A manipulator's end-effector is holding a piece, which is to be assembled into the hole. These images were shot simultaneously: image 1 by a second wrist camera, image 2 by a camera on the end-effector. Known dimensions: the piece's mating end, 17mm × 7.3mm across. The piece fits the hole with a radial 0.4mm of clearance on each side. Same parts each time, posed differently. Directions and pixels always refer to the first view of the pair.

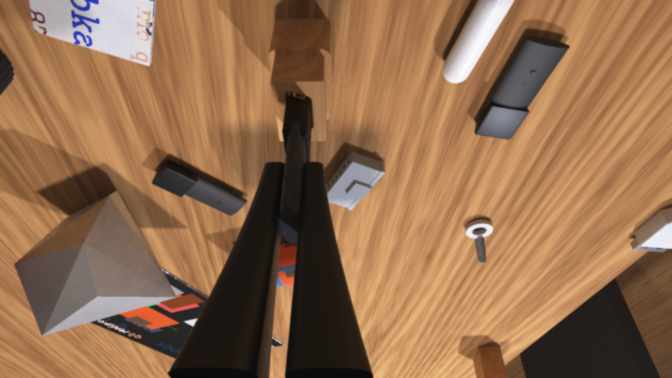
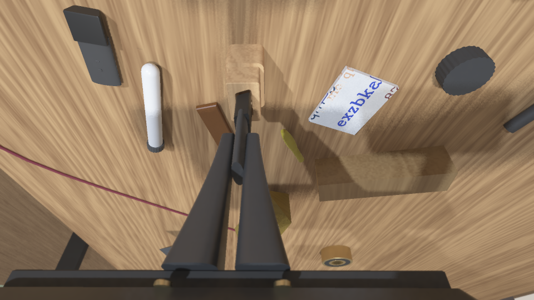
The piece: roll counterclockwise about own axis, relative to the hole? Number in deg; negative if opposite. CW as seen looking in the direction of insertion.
0

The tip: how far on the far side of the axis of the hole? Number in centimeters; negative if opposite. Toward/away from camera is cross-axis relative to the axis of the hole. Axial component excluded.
0.00

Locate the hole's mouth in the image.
(299, 113)

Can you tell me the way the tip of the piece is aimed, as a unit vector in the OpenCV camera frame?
[0.01, -0.77, 0.64]

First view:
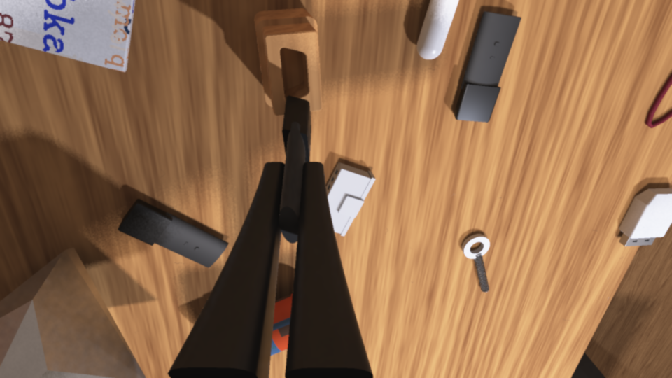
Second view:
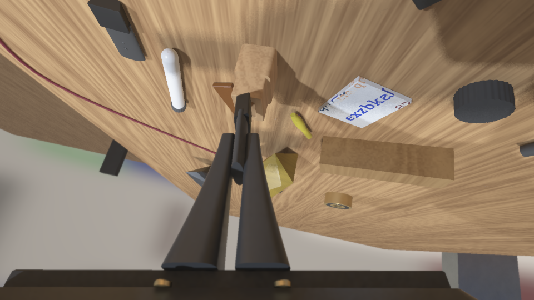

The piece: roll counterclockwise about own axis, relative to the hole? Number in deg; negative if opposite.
0

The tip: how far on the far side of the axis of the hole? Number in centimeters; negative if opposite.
1.19

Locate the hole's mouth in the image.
(295, 75)

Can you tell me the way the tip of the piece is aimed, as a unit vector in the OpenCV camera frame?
[0.01, -0.77, 0.64]

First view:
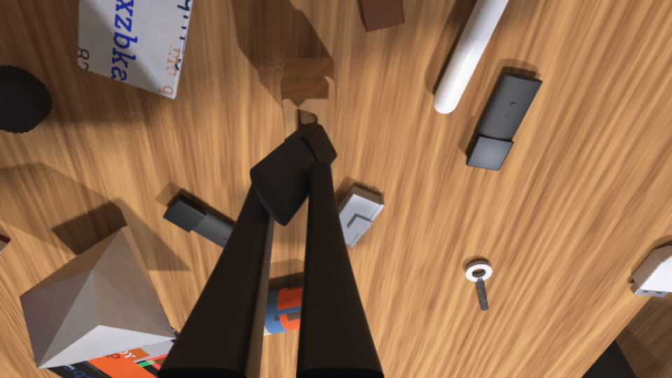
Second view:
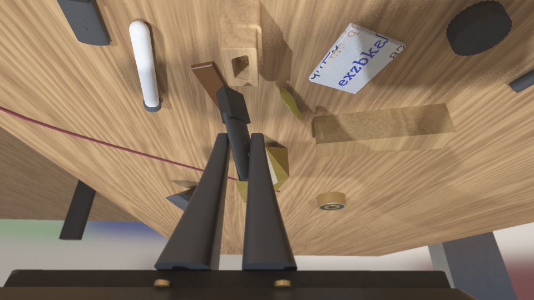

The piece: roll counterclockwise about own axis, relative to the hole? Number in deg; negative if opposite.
30

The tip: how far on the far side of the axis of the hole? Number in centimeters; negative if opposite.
-0.31

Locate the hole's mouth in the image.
(306, 130)

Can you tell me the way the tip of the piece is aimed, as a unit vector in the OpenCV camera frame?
[0.27, -0.40, 0.87]
